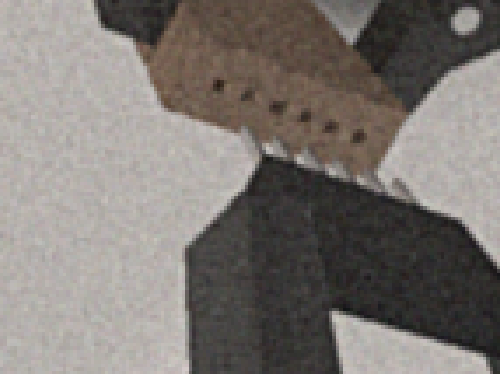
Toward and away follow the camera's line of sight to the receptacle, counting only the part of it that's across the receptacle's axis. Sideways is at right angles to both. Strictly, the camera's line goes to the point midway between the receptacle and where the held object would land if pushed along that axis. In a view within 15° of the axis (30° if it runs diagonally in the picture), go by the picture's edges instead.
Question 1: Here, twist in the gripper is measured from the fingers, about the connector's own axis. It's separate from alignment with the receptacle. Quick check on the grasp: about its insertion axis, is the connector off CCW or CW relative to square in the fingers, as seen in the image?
CW

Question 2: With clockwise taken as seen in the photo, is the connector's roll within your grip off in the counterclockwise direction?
No
